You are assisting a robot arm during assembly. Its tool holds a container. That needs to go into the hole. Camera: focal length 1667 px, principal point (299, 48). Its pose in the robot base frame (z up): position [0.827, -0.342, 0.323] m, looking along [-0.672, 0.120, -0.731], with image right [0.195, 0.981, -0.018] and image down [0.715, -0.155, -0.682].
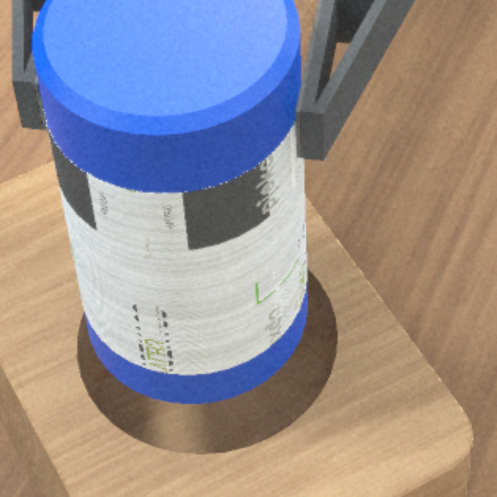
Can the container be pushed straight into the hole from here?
Yes. It's lined up and straight, so slide it straight in.
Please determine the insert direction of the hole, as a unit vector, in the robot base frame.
[0.00, 0.00, -1.00]
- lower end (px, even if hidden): (197, 313)
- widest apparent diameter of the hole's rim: 261 px
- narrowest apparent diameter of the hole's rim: 220 px
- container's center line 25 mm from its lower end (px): (189, 235)
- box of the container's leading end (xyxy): [98, 233, 296, 399]
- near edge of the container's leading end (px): (207, 399)
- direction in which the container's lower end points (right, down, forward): [0.02, 0.68, 0.73]
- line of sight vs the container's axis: 34°
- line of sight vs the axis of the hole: 33°
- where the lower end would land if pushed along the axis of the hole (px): (200, 336)
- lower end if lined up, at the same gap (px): (204, 314)
